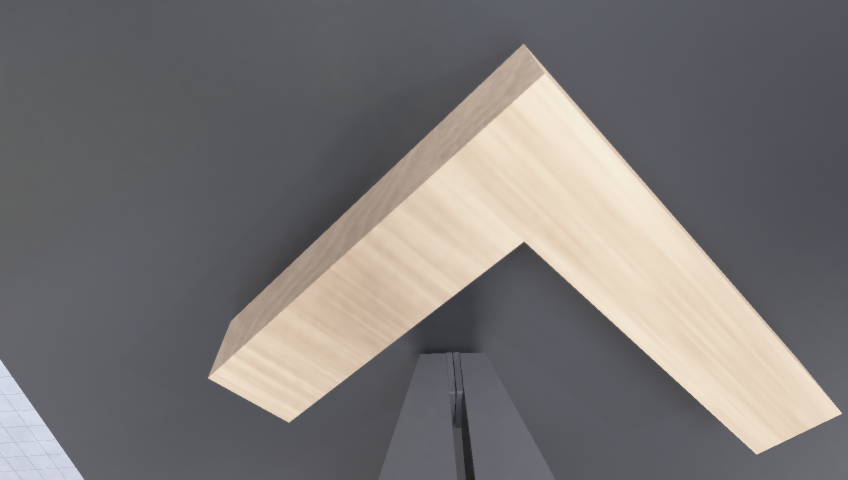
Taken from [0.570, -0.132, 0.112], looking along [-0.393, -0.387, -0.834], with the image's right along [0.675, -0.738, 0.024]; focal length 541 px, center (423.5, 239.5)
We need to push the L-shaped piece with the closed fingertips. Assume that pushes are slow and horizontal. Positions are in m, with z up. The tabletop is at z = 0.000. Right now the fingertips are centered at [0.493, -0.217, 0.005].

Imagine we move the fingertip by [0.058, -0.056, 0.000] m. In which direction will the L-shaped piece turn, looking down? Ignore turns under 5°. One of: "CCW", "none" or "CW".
CCW
